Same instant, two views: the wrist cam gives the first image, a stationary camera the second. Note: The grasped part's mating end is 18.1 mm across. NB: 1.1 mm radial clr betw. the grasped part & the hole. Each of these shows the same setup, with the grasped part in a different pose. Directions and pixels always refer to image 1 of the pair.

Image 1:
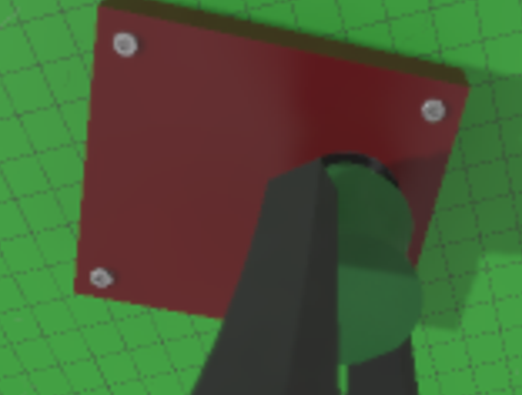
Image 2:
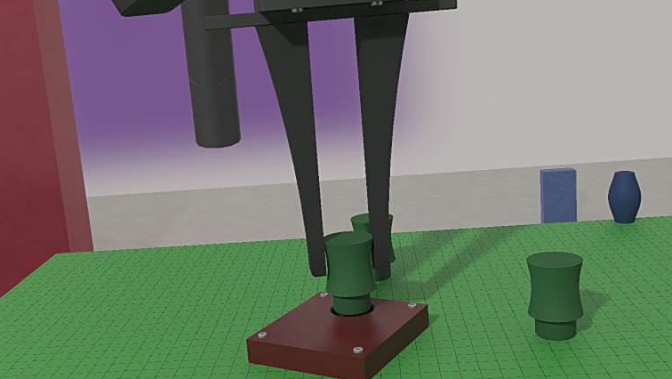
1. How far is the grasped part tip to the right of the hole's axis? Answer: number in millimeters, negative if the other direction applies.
0.0
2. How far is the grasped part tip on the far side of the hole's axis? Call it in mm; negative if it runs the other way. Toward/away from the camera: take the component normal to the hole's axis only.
0.0

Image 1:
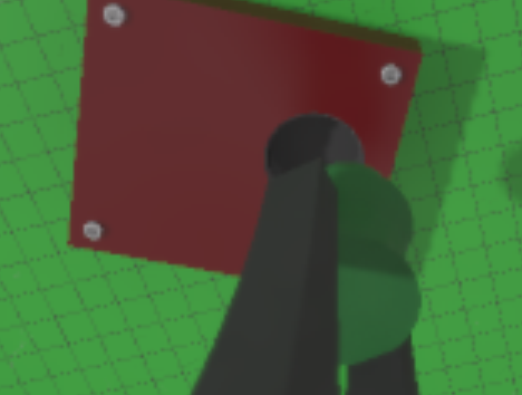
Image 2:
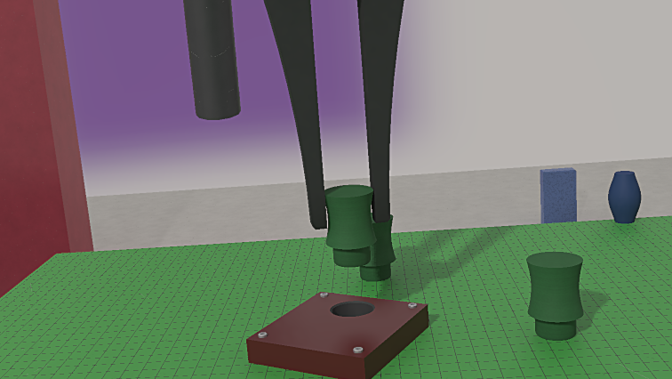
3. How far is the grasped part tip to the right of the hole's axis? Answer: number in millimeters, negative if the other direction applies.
7.0
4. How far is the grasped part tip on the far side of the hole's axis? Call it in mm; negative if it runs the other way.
-0.5

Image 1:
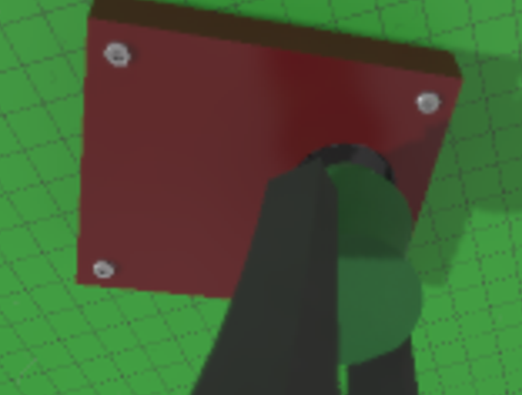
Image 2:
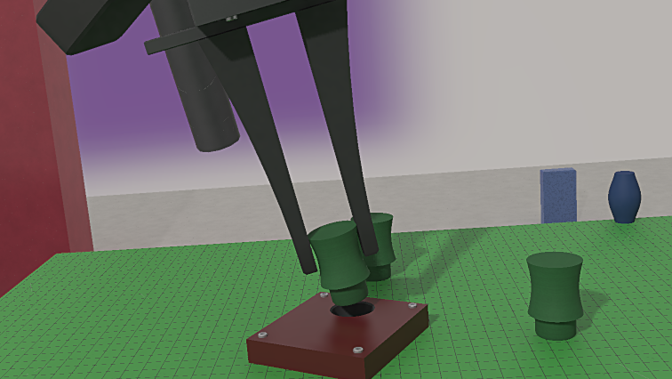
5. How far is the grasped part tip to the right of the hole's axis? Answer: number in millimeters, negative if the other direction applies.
0.3
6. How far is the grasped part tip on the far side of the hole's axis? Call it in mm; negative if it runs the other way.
-0.4

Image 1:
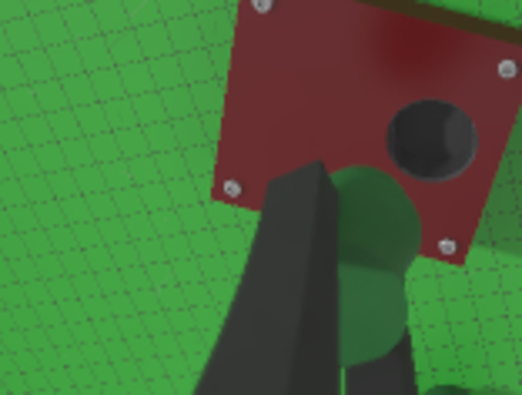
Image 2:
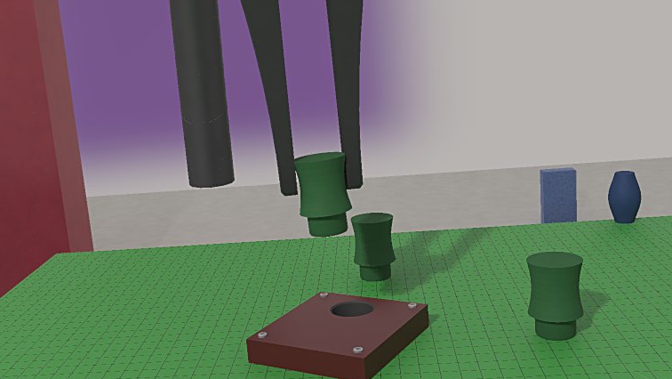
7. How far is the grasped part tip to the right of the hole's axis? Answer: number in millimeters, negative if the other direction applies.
-11.1
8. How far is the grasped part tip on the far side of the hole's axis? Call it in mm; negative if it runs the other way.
-3.6

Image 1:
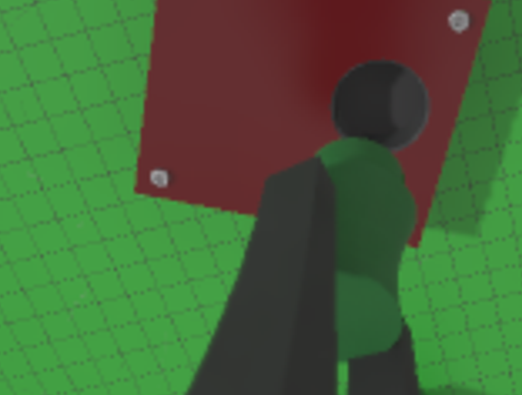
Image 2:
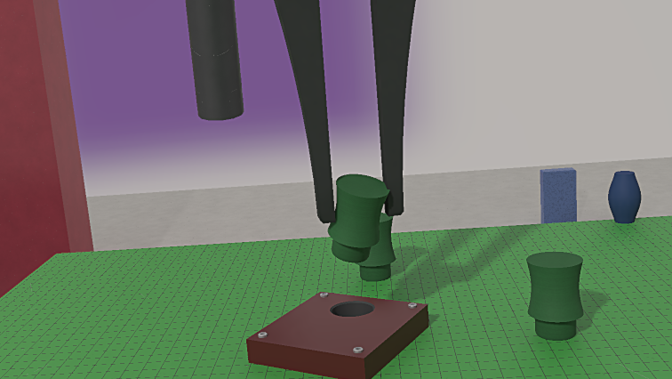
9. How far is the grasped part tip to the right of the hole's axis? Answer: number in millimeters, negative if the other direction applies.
-5.4
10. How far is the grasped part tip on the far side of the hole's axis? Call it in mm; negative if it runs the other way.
2.1

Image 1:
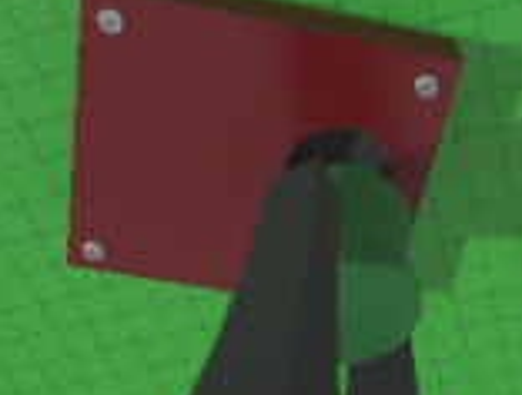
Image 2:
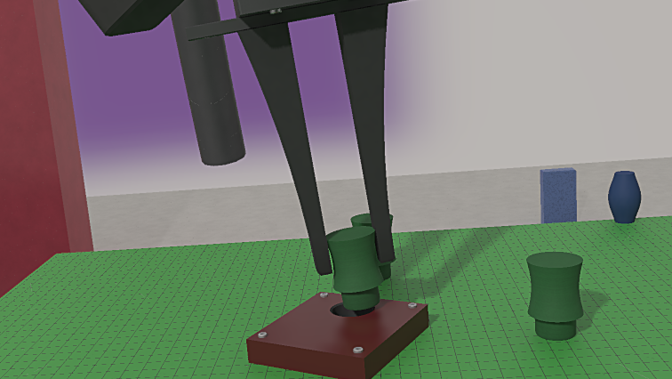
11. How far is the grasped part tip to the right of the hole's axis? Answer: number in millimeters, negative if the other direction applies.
1.4
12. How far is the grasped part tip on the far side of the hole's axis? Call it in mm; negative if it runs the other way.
4.6
